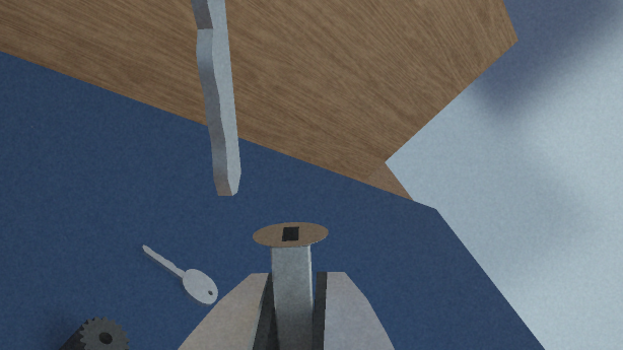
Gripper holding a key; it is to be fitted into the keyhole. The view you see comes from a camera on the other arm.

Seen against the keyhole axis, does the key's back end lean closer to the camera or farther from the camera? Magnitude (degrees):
1° closer
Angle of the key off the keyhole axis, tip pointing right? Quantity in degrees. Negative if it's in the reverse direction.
0
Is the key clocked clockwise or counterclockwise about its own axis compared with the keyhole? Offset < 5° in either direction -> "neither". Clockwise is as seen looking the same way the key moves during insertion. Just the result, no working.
Clockwise
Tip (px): x=227, y=193
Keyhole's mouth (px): x=290, y=233
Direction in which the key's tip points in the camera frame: [0.03, 0.95, 0.31]
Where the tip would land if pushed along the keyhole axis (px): x=232, y=237
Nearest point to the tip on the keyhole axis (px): x=287, y=190
